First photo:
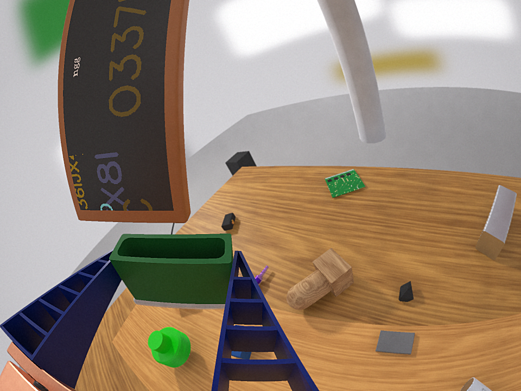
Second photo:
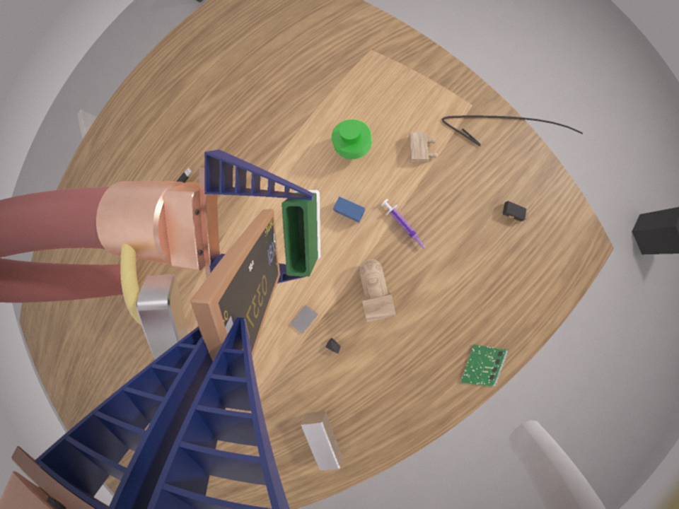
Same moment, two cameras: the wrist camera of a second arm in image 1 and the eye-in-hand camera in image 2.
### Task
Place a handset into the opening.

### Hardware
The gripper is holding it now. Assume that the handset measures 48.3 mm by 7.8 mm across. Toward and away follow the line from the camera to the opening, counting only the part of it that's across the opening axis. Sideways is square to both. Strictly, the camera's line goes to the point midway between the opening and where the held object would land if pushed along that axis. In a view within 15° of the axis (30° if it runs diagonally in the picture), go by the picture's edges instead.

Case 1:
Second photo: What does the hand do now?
Tilt the handset's back end 7.7° left, pivoting on its leading end. Move the handset 10.0 mm right and 7.4 mm down in the image. Then guide it straight in.
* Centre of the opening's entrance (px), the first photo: [167, 247]
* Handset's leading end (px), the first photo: [128, 218]
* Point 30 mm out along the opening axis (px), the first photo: [150, 190]
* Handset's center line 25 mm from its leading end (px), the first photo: [115, 150]
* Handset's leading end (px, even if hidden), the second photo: [271, 243]
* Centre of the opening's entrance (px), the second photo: [296, 241]
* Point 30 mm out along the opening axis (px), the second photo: [284, 258]
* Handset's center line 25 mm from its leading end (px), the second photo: [262, 261]
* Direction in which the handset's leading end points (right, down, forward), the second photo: [-0.02, -0.43, 0.90]
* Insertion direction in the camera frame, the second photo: [0.12, -0.41, 0.90]
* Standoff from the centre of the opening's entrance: 24.5 mm
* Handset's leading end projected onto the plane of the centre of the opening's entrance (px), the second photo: [282, 231]
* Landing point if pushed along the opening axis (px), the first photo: [147, 263]

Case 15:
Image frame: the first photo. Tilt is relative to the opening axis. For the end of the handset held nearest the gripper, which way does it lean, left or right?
right

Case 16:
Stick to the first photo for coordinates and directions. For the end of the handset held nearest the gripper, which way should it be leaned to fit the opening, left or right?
left

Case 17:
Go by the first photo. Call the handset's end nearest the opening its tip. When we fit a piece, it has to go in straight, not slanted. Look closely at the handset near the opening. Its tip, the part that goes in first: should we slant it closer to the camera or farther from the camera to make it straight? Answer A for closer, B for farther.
B
